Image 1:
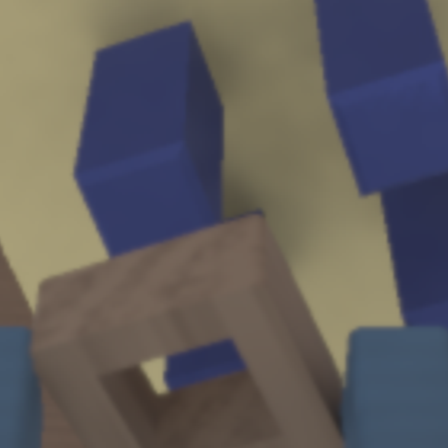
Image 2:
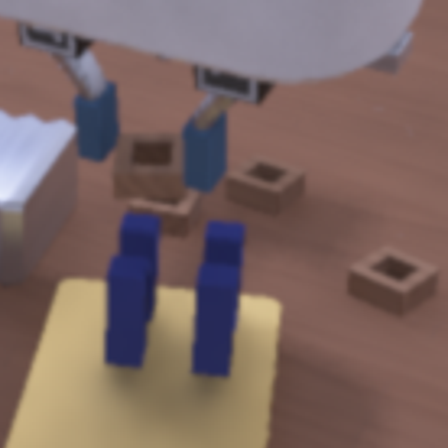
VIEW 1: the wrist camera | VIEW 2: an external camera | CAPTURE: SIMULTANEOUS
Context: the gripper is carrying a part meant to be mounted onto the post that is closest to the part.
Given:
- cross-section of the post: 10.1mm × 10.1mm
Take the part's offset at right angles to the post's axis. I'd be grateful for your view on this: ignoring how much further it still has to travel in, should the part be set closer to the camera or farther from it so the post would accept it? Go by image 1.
closer

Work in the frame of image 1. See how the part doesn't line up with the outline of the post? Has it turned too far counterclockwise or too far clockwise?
counterclockwise

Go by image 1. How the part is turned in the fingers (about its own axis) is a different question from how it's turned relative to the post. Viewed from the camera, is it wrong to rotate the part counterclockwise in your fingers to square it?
Yes

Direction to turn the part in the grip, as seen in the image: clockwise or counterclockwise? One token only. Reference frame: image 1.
clockwise

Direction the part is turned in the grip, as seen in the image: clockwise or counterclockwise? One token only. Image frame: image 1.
counterclockwise

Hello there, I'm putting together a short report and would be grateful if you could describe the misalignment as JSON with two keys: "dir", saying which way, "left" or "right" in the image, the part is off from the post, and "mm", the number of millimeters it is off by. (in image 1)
{"dir": "right", "mm": 4.3}

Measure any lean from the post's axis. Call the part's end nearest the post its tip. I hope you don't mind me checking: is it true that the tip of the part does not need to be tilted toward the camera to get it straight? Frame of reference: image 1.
Yes
